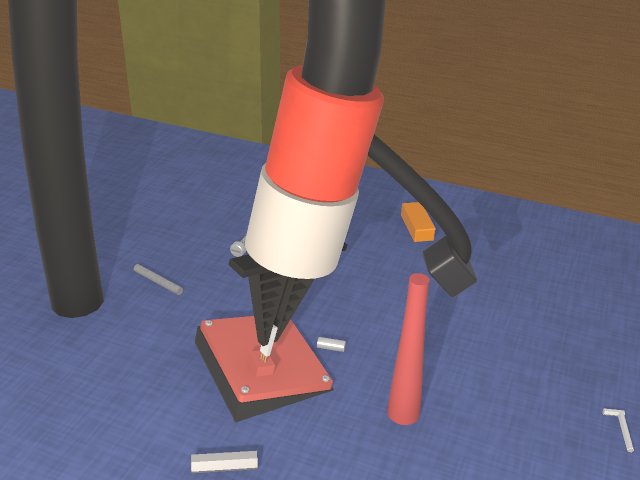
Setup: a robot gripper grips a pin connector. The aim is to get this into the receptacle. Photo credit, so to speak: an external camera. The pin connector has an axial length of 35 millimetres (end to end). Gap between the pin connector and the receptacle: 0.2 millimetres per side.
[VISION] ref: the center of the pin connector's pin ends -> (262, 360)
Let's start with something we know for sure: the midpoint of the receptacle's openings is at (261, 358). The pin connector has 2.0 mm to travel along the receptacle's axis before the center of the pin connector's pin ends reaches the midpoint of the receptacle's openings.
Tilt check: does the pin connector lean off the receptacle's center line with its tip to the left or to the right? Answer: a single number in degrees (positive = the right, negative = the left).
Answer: -2

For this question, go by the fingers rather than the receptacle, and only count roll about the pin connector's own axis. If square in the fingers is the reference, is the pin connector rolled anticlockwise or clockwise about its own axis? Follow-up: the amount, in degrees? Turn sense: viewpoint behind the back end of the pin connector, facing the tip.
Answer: Hard to tell from this view: somewhere between 12 deg clockwise and 41 deg anticlockwise. A closer look or another angle would help.

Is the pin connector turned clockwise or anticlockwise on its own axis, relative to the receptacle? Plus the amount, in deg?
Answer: Hard to tell from this view: probably between 2 deg clockwise and 51 deg anticlockwise. I'd look again from closer, or from another side.

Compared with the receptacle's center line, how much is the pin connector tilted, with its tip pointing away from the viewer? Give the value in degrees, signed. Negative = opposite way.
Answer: -1

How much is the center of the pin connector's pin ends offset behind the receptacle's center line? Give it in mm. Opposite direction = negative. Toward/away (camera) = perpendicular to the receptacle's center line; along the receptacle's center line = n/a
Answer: -5.2

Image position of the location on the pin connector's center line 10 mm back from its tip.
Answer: (265, 350)

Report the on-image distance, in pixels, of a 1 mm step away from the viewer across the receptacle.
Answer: 0.8

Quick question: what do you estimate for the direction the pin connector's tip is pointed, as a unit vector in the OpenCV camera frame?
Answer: [-0.25, 0.86, 0.45]

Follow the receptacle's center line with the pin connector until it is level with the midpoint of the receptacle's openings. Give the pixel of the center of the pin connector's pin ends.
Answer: (262, 362)
